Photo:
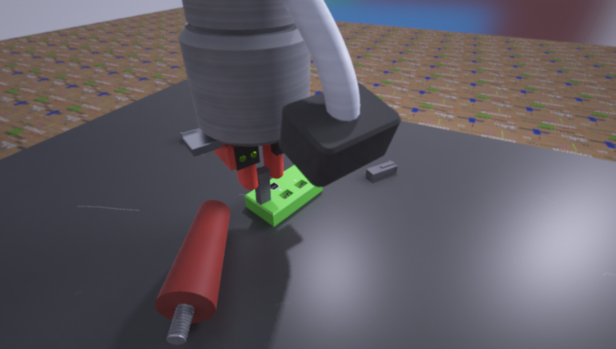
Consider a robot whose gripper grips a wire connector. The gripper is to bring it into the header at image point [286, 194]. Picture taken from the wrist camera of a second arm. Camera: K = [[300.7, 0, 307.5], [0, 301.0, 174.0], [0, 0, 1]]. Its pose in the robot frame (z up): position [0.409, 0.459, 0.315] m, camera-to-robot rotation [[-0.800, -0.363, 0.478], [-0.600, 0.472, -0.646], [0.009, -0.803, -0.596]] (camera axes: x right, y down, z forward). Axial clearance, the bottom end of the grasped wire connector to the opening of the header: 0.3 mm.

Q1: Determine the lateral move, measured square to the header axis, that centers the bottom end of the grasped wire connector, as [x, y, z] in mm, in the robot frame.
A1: [-9.1, -17.3, 0.0]
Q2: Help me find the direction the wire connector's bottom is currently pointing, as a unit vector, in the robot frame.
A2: [0.03, 0.00, -1.00]
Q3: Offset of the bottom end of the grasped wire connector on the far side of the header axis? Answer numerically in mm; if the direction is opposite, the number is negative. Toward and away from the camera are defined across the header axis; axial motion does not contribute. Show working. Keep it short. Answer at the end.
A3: Bottom at (263, 200), header at (286, 194)
Gap along the axis ≈ 0.3 mm
Pushed straight in, it lands at (263, 200)
Its miss has a component of 4.7 px toward the camera
Scale that way ≈ 0.8 px/mm
Offset = 4.7 / 0.8 = 5.9 mm
Answer: -5.9
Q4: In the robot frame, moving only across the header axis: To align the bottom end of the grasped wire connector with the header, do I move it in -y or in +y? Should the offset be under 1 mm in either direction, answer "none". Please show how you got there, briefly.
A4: Move right ≈ 18.6 mm, along [-0.71, -0.70, 0.00]
Move away from the camera ≈ 5.9 mm, along [0.70, -0.71, 0.00]
y: 18.6 × -0.7 + 5.9 × -0.71 = -17.2 mm
Answer: -y
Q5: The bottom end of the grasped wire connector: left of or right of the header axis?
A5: Left
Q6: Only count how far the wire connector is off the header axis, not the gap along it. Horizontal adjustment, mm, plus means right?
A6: 18.6 mm
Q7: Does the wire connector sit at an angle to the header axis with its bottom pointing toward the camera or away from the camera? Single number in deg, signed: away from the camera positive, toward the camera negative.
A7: 1
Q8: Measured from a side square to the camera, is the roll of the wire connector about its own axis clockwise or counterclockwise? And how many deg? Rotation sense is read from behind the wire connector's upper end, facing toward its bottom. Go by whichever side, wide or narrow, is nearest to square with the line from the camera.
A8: Unclear from this view: somewhere between 19° counterclockwise and 49° counterclockwise. A closer look or another angle would help.
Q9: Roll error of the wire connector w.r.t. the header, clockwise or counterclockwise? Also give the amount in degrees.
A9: Hard to tell from this view: somewhere between 18° clockwise and 11° counterclockwise. I'd look again from closer, or from another side.
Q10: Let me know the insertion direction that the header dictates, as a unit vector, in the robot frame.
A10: [0.00, 0.00, -1.00]
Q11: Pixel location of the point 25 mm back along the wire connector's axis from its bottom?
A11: (261, 175)
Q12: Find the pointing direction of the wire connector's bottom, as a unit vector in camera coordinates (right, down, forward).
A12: [-0.03, 0.80, 0.61]
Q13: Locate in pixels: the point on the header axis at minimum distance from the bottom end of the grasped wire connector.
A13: (286, 193)
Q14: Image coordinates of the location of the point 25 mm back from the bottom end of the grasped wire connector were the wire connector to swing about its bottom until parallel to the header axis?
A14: (261, 175)
